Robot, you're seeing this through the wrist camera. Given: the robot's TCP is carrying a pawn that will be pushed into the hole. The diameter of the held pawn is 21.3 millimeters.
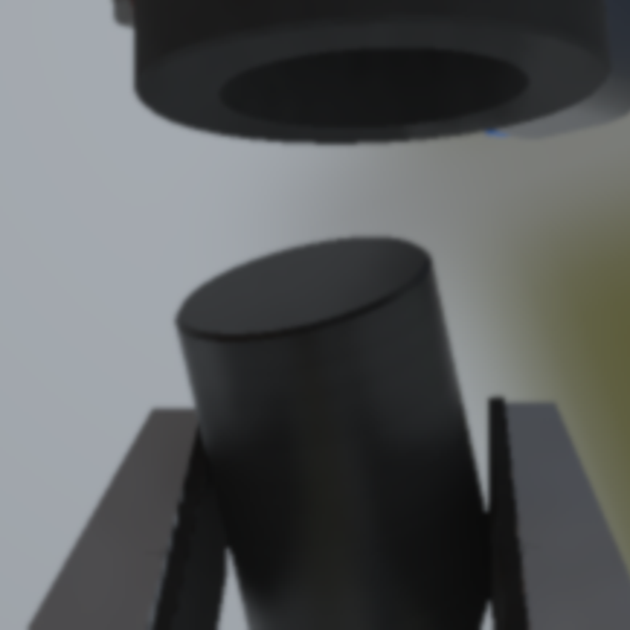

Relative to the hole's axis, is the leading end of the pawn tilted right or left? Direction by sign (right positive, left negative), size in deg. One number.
-10
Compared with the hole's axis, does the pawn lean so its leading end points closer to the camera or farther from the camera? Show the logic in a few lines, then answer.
If it were straight, the pawn would be seen about 81° from end-on
It's seen about 108° from end-on
Its back end leans 108 - 81 = 27° farther from the camera, so its leading end points closer to the camera
=> closer
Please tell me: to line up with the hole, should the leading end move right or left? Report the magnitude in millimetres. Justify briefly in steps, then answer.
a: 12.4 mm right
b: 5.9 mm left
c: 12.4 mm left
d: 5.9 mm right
Leading end at [302, 282], hole at [374, 90]
Gap along the axis ≈ 9.4 mm
Pushed straight in, it lands at [299, 167]
Its miss has a component of 76.9 px left
Scale that way ≈ 13.07 px/mm
Offset = 76.9 / 13.07 = 5.9 mm
=> d
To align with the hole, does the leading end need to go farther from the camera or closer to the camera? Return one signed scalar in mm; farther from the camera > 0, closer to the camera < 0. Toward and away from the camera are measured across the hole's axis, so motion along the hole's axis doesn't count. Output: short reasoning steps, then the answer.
Leading end at [302, 282], hole at [374, 90]
Gap along the axis ≈ 9.4 mm
Pushed straight in, it lands at [299, 167]
Its miss has a component of 73.2 px farther from the camera
Scale that way ≈ 3.06 px/mm
Offset = 73.2 / 3.06 = 23.9 mm
=> -23.9
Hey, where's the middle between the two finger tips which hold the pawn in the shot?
[356, 484]
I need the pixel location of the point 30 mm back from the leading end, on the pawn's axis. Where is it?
[380, 621]
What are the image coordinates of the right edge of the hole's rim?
[528, 84]
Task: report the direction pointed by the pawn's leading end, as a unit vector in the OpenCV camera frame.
[-0.20, -0.97, -0.14]
